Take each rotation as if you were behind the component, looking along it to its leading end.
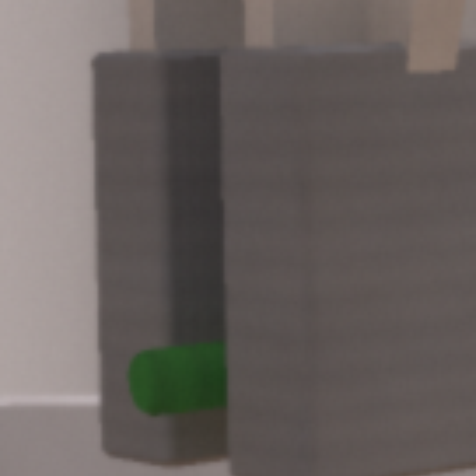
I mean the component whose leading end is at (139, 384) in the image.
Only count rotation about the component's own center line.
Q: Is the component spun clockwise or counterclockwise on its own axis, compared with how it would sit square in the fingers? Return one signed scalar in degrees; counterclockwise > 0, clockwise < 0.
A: -12.8

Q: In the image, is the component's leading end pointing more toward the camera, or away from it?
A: toward
